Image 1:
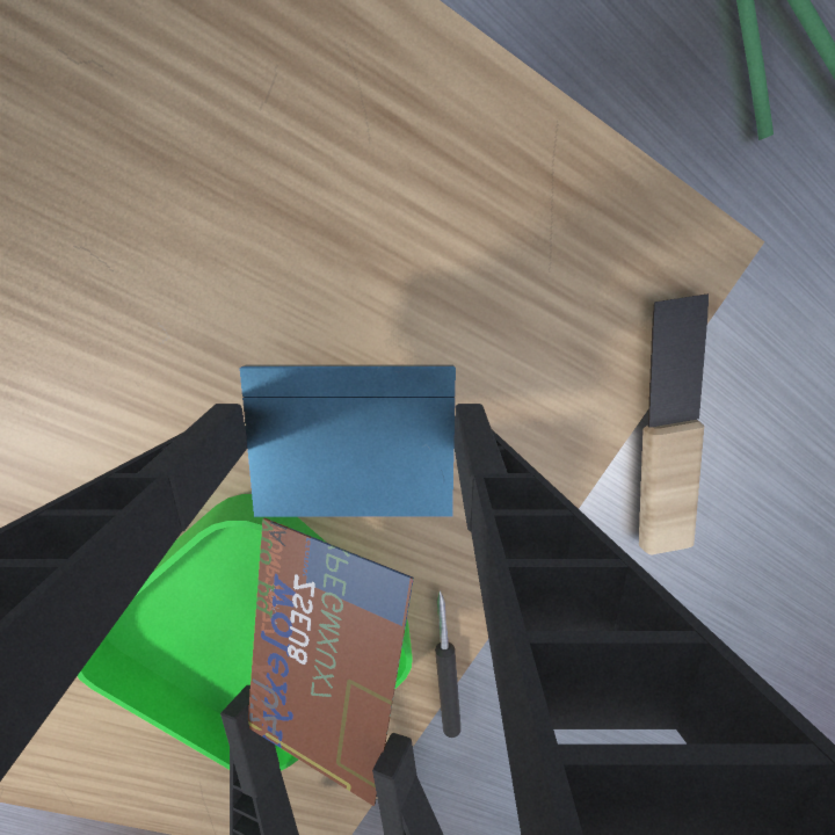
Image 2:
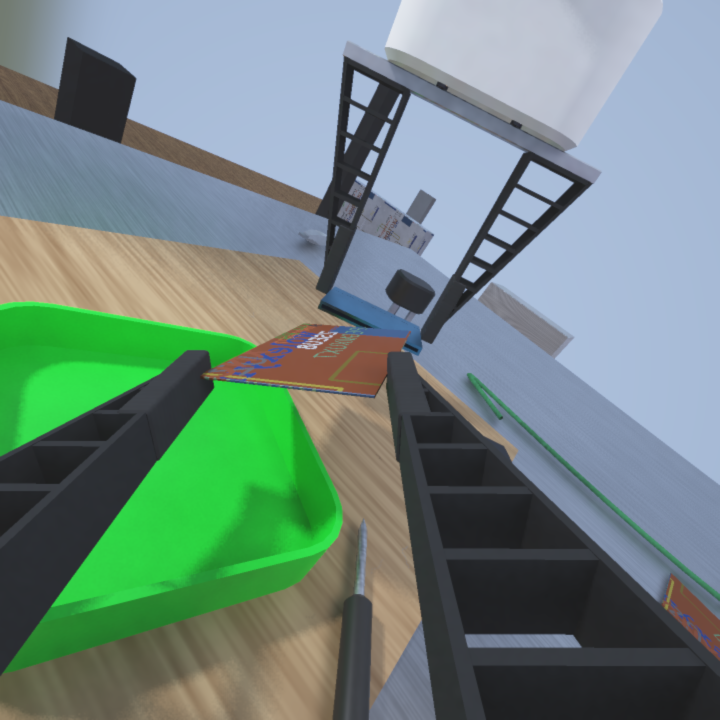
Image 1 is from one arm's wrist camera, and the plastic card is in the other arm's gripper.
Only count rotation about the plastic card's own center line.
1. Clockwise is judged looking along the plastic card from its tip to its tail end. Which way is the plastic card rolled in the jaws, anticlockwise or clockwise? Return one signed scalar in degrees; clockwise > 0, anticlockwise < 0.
-0.8
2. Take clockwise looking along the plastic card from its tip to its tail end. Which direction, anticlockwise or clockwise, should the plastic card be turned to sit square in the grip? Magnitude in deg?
0.8° clockwise
